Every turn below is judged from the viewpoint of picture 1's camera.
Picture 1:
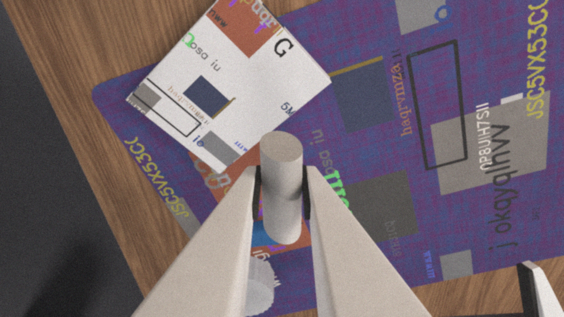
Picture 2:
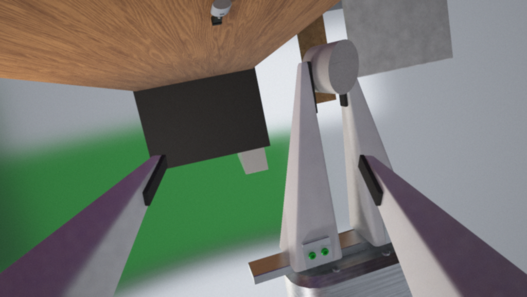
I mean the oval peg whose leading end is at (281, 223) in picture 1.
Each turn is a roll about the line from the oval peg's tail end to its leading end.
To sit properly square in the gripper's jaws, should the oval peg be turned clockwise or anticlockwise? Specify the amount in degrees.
13° clockwise
